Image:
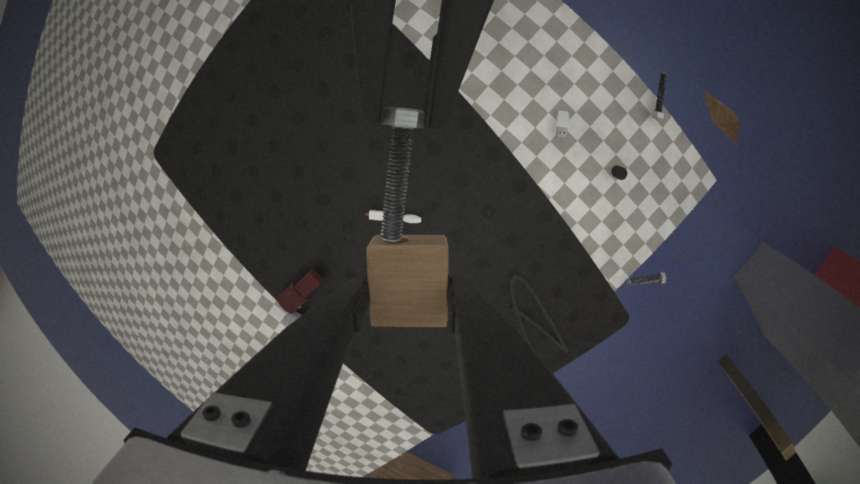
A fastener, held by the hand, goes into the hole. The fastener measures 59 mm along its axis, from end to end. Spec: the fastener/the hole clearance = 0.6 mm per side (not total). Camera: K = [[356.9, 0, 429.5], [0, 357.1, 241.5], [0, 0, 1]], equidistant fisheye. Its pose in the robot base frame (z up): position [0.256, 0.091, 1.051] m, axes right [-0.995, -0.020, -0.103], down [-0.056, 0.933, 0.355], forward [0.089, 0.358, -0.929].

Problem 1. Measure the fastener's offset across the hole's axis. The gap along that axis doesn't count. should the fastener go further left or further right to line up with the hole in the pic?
further right

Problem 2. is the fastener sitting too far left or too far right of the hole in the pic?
too far left

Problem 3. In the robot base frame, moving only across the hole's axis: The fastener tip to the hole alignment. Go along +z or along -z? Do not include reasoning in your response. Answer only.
-z

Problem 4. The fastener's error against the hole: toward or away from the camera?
Toward

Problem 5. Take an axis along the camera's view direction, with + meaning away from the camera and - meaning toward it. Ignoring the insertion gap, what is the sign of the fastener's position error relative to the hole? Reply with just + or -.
-

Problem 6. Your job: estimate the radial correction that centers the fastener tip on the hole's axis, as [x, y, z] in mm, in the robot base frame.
[-1.9, 0.3, -3.5]

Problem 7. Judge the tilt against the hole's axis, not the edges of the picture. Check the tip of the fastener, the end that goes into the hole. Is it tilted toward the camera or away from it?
Away from it

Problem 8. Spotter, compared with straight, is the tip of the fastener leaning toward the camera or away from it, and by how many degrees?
Away from the camera, 5°

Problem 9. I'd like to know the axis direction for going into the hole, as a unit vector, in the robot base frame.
[-0.03, 0.99, 0.11]

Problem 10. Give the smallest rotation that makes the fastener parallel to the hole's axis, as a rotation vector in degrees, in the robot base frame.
[4, -1, 8]

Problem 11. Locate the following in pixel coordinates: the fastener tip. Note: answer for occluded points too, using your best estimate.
(391, 238)

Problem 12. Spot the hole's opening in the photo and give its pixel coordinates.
(396, 240)

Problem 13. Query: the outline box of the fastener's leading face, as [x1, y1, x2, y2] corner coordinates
[380, 235, 401, 242]

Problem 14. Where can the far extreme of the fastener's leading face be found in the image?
(391, 235)

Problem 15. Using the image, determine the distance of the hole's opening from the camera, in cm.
16.7 cm

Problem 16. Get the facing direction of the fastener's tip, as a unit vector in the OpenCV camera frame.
[-0.13, 0.94, 0.33]

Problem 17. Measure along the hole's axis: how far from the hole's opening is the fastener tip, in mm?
2 mm

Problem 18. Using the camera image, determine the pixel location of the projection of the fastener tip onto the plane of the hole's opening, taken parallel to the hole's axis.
(391, 242)
